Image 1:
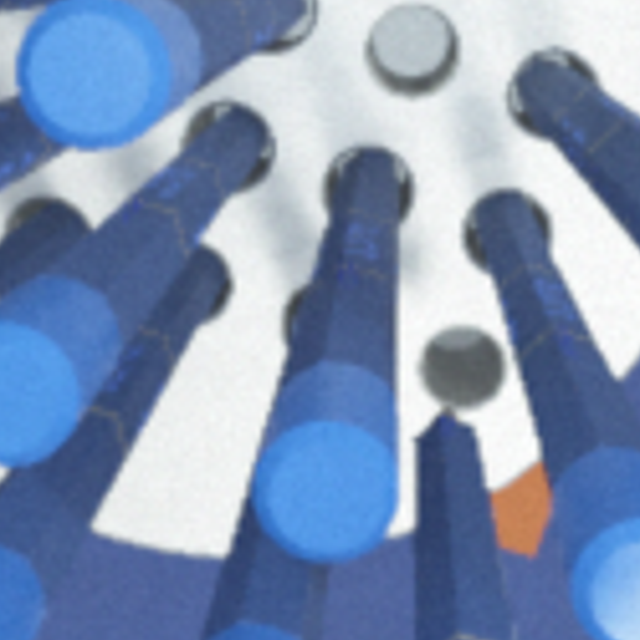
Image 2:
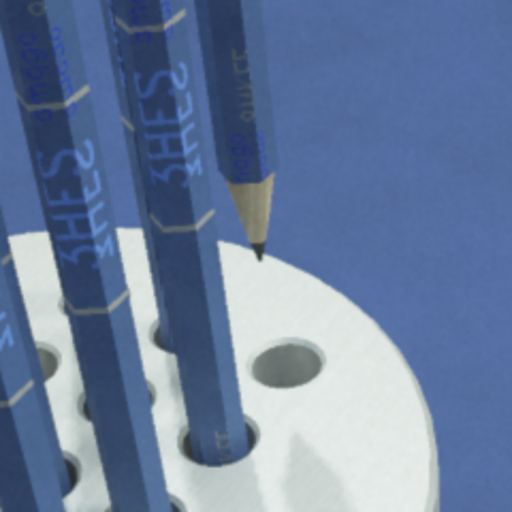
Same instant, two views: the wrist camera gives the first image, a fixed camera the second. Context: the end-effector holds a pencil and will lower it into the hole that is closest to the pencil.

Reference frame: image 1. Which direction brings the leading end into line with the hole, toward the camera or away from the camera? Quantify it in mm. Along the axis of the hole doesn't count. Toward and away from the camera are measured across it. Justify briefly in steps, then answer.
Image 1: leading end at (444, 407), hole at (462, 368)
Image 2: leading end at (260, 260), hole at (285, 362)
Let g be the gap along the axis, d the offset away from image 1's camera, and s the offset to the right in image 1
s ≈ -2.9 mm
In image 1 it looks 4.4 mm out along the axis: 0.26 g + 0.96 d + 0.03 s = 4.4
In image 2 it looks 15.2 mm out along the axis: 0.77 g - 0.13 d + 0.63 s = 15.2
Solving: g = 21.9 mm, d = -1.3 mm
Answer: away, 1.3 mm

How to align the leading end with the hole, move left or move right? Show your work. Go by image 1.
Leading end at (444, 407), hole at (462, 368)
Gap along the axis ≈ 22.0 mm
Pushed straight in, it lands at (439, 360)
Its miss has a component of 22.1 px left
Scale that way ≈ 7.51 px/mm
Offset = 22.1 / 7.51 = 2.9 mm
Answer: right

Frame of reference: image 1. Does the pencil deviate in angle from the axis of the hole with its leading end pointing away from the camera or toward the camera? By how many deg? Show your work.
Leading end at (444, 407)
50 mm back along its center line: (459, 569)
If it were straight, that would be at (459, 569)
The difference has a component of 0.1 px toward the camera
At about 10.66 px/mm, that's 0.1 / 10.66 = 0.0 mm
Its tail end leans asin(0.0 / 50) = 0° that way
Answer: 0 degrees
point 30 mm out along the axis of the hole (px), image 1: (473, 436)
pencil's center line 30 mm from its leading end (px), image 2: (237, 80)
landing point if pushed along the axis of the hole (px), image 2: (274, 374)

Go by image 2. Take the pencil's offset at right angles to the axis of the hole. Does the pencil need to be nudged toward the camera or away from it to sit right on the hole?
Away from it

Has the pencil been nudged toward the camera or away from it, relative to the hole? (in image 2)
Toward it
